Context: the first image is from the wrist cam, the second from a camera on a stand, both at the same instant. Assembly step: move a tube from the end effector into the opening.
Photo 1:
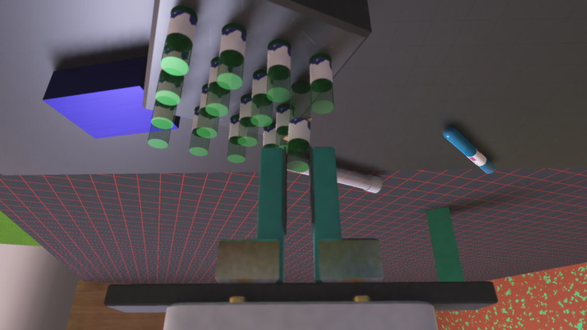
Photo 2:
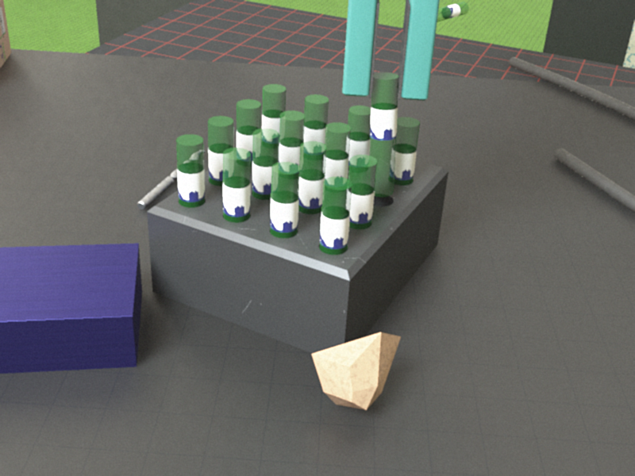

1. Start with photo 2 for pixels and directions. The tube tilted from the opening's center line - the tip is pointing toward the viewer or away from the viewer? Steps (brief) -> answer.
If it were straight, the tube would be seen about 62° from end-on
It's seen about 67° from end-on
Its tail end leans 67 - 62 = 5° away from the viewer, so its tip points toward the viewer
Answer: Toward

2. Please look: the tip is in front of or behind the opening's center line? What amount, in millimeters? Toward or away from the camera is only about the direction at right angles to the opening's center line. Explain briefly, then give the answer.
Photo 2: tip at (381, 192), opening at (380, 199)
Photo 1: tip at (301, 87), opening at (301, 87)
Let g be the gap along the axis, d the offset away from photo 2's camera, and s the offset to the right in photo 2
s ≈ 0.0 mm
In photo 2 it looks 2.5 mm out along the axis: 0.88 g + 0.48 d = 2.5
In photo 1 it looks 0.1 mm out along the axis: 0.78 g - 0.63 d + 0.05 s = 0.1
Solving: g = 1.7 mm, d = 2.0 mm
Answer: 2.0 mm behind

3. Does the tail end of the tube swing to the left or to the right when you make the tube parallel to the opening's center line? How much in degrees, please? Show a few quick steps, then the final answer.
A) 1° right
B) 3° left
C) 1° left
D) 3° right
Tip at (381, 192)
30 mm back along its center line: (384, 106)
If it were straight, that would be at (389, 109)
The difference has a component of 5.7 px to the left
At about 3.14 px/mm, that's 5.7 / 3.14 = 1.8 mm
Its tail end leans asin(1.8 / 30) = 3° that way, so its tip points to the right
Answer: D
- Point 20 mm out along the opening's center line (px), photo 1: (302, 126)
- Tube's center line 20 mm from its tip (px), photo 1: (299, 124)
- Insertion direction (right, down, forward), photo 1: [0.00, -0.89, 0.45]
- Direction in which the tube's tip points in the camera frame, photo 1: [0.05, -0.84, 0.53]
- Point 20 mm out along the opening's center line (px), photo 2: (386, 145)
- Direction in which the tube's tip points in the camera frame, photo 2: [0.00, 0.90, 0.44]
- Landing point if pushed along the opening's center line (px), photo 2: (380, 197)
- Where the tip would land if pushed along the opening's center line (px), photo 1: (301, 84)
